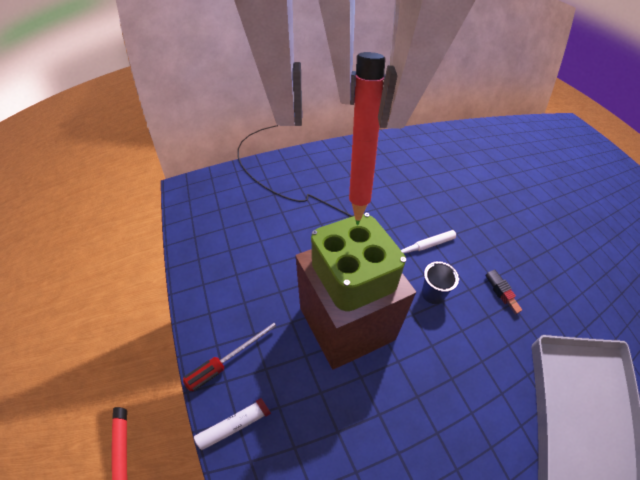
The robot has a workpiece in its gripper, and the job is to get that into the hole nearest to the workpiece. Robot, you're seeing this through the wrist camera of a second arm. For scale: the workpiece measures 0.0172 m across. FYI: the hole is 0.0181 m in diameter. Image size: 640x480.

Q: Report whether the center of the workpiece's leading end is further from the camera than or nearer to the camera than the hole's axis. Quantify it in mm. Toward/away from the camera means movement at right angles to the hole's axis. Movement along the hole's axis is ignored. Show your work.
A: Bottom at (357, 224), hole at (359, 234)
Gap along the axis ≈ 17.2 mm
Pushed straight in, it lands at (355, 238)
Its miss has a component of 5.0 px nearer to the camera
Scale that way ≈ 0.82 px/mm
Offset = 5.0 / 0.82 = 6.1 mm
Answer: 6.1 mm nearer
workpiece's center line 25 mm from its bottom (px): (359, 201)
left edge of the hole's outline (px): (349, 232)
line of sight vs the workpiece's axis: 46°
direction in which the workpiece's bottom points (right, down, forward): [0.01, 0.67, 0.75]
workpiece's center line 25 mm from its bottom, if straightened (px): (360, 202)
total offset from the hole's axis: 6.7 mm
